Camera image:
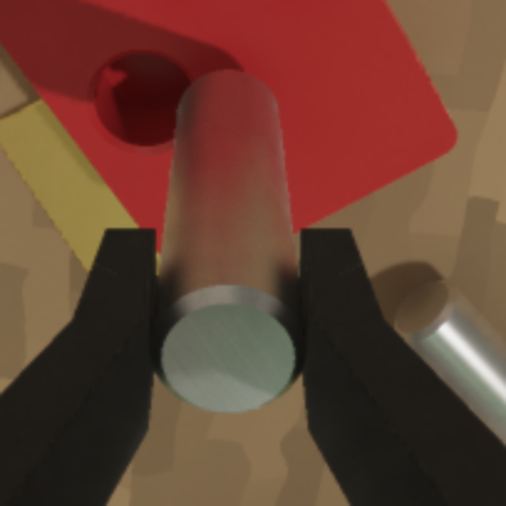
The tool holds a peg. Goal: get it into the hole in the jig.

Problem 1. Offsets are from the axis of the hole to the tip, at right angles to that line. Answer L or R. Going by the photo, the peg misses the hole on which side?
R
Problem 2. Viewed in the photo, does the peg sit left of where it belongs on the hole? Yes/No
No
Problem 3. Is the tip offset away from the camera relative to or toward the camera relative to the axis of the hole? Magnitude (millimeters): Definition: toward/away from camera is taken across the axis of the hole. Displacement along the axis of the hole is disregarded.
toward, 3.3 mm
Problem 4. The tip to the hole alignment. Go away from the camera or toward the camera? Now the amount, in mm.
away, 3.3 mm
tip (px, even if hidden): x=228, y=113
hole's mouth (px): x=144, y=103
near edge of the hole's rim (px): x=147, y=55
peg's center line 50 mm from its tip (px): x=228, y=214
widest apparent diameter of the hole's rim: 102 px
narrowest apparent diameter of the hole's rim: 93 px
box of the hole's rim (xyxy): [93, 55, 194, 149]
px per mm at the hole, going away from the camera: 3.6
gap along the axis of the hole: 8.9 mm
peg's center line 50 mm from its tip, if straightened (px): x=228, y=214
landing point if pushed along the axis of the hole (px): x=228, y=99
